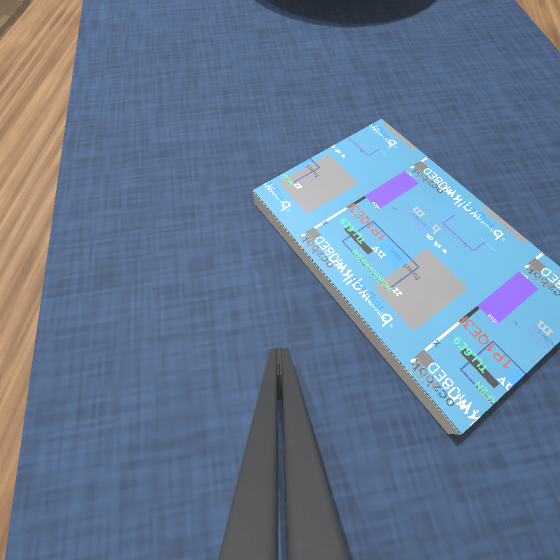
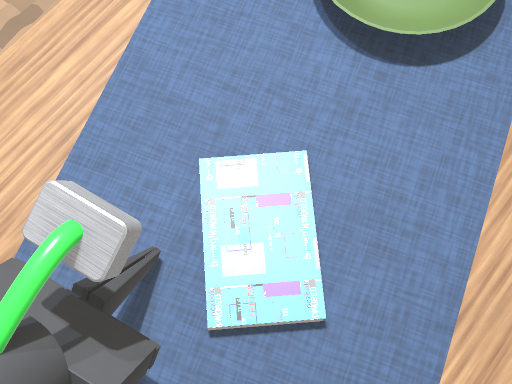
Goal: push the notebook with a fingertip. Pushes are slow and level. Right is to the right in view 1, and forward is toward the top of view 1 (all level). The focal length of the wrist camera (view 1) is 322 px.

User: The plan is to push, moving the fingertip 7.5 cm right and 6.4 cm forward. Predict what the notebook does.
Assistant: It slides along with almost no turn.

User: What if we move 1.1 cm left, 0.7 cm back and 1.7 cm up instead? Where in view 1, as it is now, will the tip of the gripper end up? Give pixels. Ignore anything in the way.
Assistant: (249, 368)
